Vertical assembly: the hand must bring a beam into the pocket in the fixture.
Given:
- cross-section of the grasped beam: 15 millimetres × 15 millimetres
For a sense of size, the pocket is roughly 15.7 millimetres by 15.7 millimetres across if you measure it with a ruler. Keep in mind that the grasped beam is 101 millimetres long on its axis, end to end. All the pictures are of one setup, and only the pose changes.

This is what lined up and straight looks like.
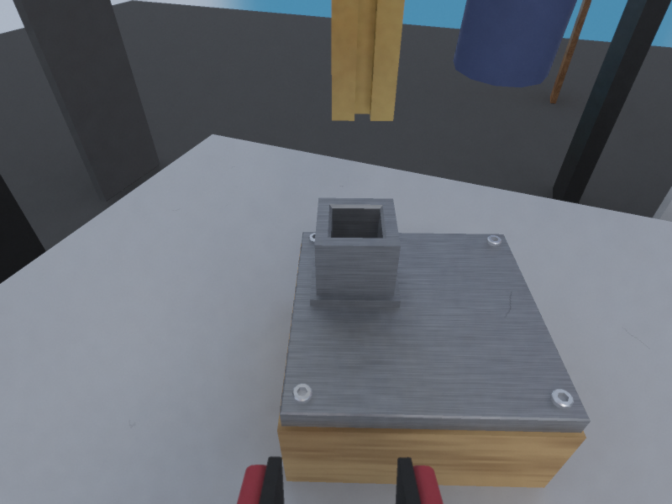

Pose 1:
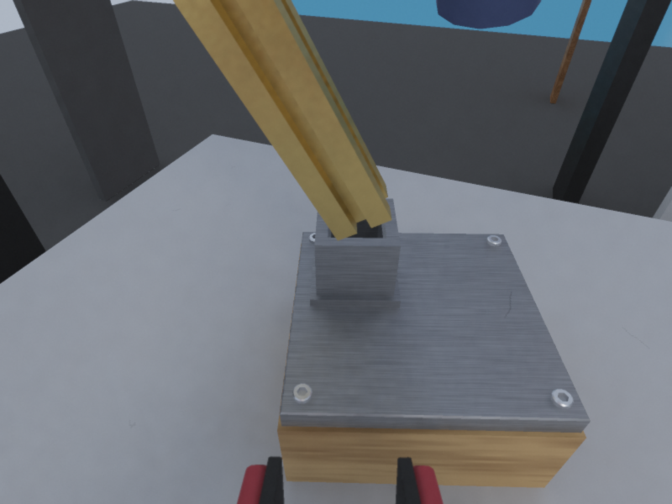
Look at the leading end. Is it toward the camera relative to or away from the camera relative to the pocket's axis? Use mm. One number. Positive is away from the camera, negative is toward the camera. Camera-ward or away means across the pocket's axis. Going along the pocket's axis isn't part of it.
-14.8
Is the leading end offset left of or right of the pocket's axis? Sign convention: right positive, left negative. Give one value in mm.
1.6
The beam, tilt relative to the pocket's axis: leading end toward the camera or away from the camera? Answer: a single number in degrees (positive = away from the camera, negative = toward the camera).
6
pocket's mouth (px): (356, 220)
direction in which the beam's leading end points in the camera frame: [0.46, 0.64, 0.62]

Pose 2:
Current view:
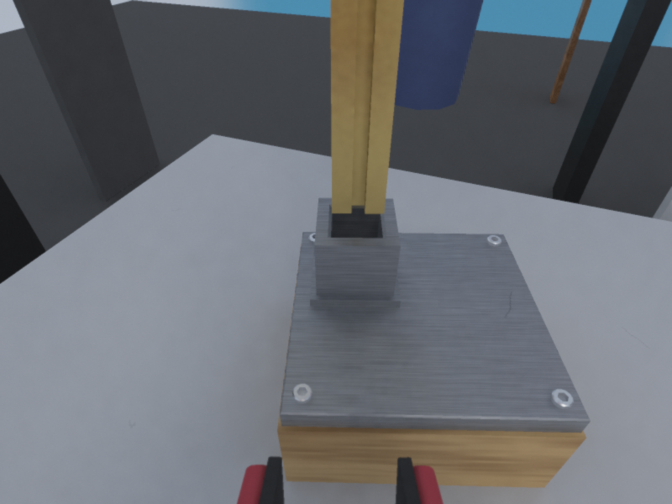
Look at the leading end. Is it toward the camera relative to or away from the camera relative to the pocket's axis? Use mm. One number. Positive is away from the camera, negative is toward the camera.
-0.2
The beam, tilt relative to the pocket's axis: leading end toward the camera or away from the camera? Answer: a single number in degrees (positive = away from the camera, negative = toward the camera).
0
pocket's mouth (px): (356, 220)
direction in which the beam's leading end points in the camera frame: [0.01, 0.76, 0.65]
